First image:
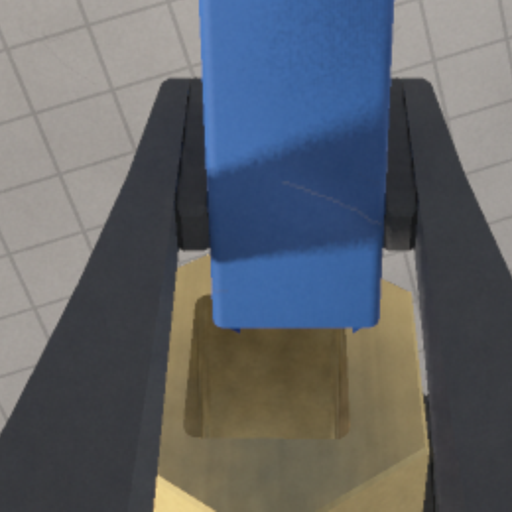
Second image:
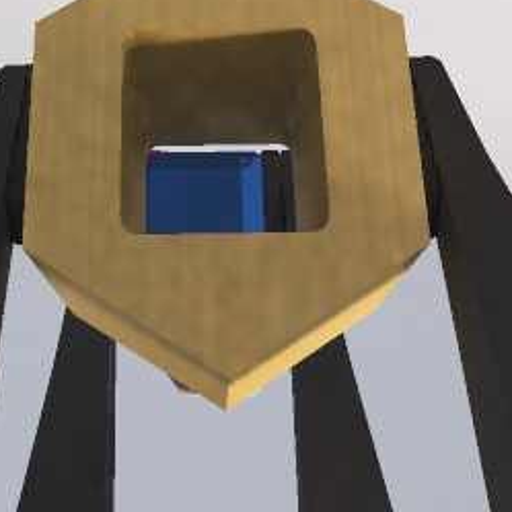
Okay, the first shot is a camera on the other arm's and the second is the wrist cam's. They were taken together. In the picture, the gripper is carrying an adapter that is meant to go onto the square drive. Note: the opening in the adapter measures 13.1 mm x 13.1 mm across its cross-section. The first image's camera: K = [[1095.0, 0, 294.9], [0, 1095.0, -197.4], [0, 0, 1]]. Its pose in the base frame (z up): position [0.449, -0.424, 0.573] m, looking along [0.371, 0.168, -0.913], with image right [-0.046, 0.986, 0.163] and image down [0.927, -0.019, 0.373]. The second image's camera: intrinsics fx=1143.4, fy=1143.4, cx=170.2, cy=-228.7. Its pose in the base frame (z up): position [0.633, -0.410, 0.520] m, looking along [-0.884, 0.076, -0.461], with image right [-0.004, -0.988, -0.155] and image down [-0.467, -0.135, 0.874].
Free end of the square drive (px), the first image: (296, 278)
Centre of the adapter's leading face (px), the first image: (268, 362)
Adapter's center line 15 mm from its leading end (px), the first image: (267, 475)
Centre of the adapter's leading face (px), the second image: (220, 221)
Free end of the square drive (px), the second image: (196, 216)
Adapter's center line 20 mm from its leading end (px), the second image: (221, 165)
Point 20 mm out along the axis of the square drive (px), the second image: (188, 169)
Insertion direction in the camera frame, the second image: [0.05, 0.52, 0.85]
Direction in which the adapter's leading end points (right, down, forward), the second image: [0.03, 0.54, 0.84]
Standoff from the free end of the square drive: 7.6 mm
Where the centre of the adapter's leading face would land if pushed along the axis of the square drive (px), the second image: (221, 236)
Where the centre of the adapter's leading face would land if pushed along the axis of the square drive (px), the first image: (267, 296)
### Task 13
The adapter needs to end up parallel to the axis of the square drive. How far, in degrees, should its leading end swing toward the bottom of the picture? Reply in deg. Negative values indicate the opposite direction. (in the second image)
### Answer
-1.3
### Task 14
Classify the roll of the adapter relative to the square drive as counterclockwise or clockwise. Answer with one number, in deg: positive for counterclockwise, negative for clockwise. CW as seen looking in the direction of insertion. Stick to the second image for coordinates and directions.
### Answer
0.1
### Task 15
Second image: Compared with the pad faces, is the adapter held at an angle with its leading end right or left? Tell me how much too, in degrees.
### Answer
Left, 0.5°
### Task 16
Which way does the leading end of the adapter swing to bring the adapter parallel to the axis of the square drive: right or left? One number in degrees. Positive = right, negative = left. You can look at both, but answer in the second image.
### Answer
0.9
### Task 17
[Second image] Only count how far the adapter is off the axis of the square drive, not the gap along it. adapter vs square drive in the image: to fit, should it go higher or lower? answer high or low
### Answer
high
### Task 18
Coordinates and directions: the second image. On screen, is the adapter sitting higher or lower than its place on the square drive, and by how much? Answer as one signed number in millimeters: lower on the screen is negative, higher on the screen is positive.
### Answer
-1.8 mm
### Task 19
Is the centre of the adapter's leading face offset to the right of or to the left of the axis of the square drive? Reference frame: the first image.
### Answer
Left
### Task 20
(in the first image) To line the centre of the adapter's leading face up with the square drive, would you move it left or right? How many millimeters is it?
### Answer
Right, 2.3 mm
